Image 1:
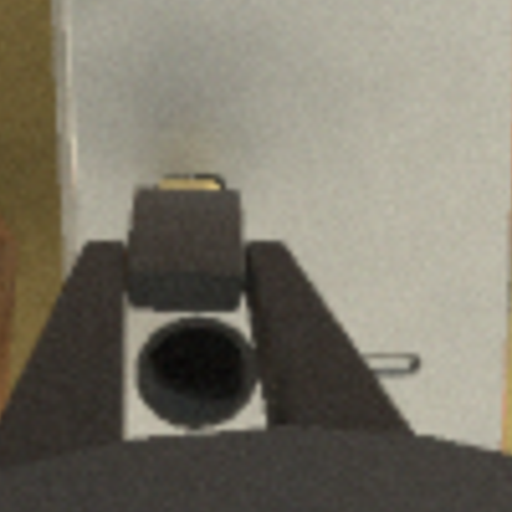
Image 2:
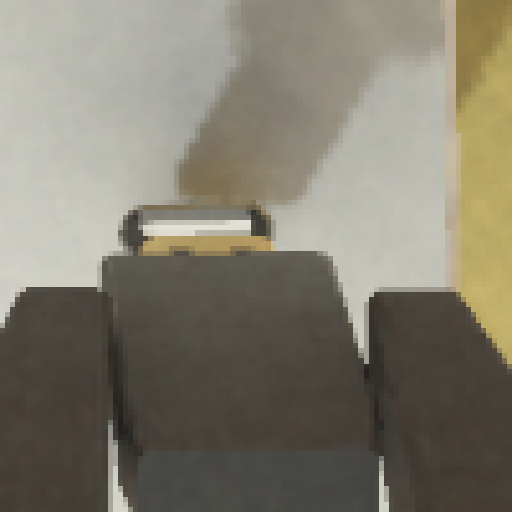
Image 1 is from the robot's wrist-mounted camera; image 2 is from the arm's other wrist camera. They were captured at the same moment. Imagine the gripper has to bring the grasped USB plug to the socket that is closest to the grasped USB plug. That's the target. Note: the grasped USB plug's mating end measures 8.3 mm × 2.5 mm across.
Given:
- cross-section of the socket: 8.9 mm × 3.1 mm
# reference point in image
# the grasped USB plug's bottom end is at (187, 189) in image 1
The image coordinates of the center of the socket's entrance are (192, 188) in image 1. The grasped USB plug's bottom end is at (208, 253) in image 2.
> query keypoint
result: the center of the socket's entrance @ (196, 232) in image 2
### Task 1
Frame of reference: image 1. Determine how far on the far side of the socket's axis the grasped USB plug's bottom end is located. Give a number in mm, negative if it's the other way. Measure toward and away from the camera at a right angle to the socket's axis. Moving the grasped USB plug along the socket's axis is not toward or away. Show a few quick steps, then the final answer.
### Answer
Image 1: leading end at (187, 189), socket at (192, 188)
Image 2: leading end at (208, 253), socket at (196, 232)
Let g be the gap along the axis, d the offset away from image 1's camera, and s the offset to the right in image 1
s ≈ -0.6 mm
In image 1 it looks 0.1 mm out along the axis: 0.3 g + 0.95 d = 0.1
In image 2 it looks 1.3 mm out along the axis: 0.31 g - 0.95 d + 0.05 s = 1.3
Solving: g = 2.3 mm, d = -0.6 mm
=> -0.6
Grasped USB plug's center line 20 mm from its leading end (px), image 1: (186, 238)
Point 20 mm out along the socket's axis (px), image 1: (198, 237)
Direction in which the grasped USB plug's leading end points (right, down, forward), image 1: [0.06, -0.27, 0.96]
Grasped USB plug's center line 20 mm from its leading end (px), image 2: (232, 368)
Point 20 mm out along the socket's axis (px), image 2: (203, 343)
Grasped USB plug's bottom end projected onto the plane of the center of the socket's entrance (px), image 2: (207, 241)
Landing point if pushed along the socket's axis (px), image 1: (187, 184)
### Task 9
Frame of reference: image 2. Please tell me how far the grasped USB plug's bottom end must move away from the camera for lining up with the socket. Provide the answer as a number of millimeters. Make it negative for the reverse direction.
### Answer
-0.6
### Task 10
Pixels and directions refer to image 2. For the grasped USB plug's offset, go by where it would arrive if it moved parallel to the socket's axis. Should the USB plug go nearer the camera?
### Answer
Yes
